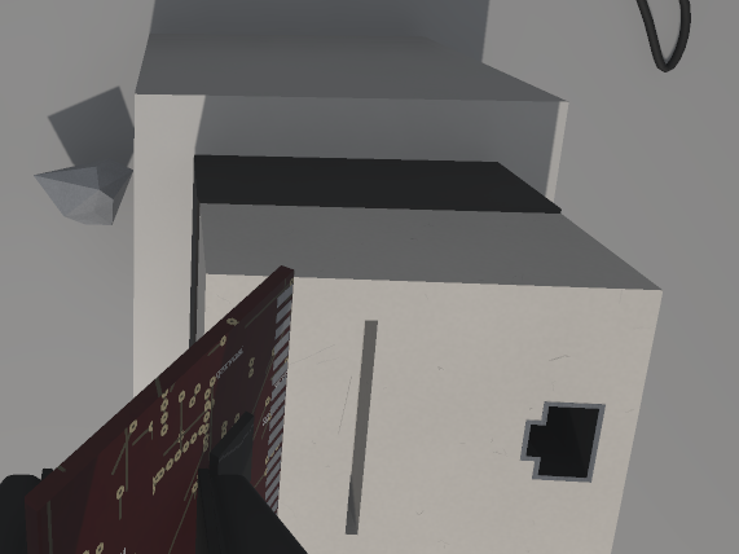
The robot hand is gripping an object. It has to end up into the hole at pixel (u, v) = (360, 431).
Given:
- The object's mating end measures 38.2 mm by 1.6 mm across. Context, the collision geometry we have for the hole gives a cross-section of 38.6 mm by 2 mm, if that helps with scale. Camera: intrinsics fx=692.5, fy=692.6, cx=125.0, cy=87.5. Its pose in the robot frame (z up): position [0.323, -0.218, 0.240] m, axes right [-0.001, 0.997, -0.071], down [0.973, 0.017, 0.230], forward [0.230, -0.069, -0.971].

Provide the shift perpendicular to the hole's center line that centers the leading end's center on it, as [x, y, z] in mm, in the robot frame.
[20.5, 16.7, 0.0]
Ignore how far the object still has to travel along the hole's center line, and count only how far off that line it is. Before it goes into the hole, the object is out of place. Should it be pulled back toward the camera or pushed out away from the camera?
Pushed out
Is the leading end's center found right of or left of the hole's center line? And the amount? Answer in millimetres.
Left, 9.6 mm
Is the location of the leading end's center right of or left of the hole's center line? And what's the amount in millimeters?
Left, 9.6 mm
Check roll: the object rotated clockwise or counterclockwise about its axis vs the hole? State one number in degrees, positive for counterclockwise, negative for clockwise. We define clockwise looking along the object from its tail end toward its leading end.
-0.7
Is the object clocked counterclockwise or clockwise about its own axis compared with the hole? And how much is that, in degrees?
Clockwise, 0.7 degrees
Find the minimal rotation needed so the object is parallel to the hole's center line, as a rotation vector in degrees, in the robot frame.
[-35, -3, 0]
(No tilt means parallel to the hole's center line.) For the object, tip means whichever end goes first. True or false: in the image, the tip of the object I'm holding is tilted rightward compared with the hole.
True
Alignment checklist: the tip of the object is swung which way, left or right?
right
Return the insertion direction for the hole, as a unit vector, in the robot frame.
[0.00, 0.00, -1.00]
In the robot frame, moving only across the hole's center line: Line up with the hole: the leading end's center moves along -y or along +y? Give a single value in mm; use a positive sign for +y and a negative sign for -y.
16.7
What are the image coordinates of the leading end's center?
(279, 409)
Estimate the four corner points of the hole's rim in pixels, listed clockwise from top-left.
(364, 320), (378, 320), (357, 534), (345, 534)
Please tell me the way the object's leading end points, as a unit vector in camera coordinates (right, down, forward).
[0.63, -0.22, 0.75]
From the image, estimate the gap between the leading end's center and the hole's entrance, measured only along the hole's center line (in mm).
22.2 mm
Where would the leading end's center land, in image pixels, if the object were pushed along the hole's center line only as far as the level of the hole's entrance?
(257, 308)
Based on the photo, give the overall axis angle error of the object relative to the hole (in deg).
34.8 degrees
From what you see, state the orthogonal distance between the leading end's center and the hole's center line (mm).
26.4 mm
